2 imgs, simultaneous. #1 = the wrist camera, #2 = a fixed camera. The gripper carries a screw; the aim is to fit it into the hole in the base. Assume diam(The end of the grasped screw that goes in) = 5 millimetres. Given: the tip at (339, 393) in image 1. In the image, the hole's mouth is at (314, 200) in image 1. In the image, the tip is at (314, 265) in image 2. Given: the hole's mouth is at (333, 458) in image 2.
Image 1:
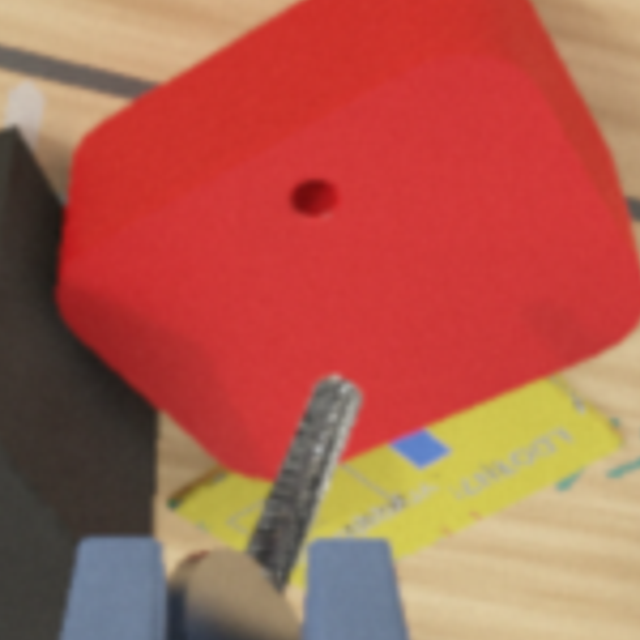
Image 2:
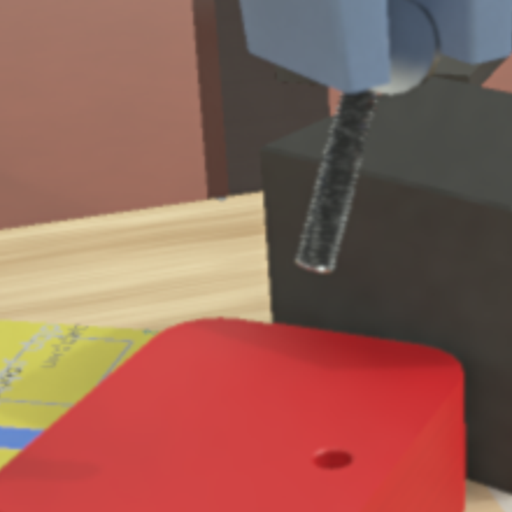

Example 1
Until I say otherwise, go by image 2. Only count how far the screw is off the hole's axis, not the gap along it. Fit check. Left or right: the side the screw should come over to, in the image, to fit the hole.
Right
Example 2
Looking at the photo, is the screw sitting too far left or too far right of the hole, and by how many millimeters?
Too far left, 1.1 mm
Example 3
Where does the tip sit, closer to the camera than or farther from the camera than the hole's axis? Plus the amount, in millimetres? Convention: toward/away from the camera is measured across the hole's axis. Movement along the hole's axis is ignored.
Closer, 0.7 mm
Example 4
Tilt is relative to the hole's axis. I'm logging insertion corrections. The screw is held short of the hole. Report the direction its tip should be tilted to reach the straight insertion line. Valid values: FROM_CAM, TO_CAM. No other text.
FROM_CAM
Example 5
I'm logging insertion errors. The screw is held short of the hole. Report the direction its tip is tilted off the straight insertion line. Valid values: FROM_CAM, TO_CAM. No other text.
TO_CAM
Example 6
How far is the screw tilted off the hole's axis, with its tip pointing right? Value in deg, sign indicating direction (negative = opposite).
-17.2
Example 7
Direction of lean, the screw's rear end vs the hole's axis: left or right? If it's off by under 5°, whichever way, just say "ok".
Right
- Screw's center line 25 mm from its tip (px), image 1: (255, 593)
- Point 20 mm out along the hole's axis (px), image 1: (322, 330)
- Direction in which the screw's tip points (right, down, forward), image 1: [0.33, -0.77, 0.56]
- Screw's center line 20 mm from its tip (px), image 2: (353, 115)
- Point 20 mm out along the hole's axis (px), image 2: (325, 324)
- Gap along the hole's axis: 28.7 mm
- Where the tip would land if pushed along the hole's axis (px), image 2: (325, 461)
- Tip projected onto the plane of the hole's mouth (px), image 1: (326, 199)
